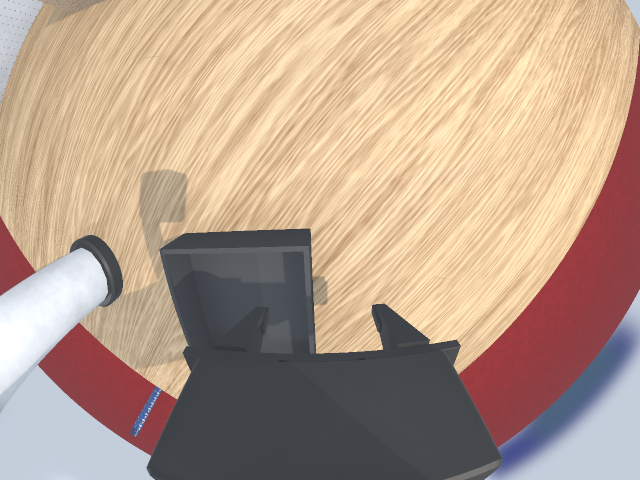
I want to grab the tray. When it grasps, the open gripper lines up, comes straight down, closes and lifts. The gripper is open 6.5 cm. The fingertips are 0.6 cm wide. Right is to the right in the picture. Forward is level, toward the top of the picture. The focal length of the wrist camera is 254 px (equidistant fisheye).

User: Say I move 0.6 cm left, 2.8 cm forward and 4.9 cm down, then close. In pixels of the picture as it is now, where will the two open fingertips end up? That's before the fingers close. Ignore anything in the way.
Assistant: (270, 244) and (354, 242)

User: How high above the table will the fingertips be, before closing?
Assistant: 2.8 cm

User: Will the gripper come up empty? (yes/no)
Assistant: yes
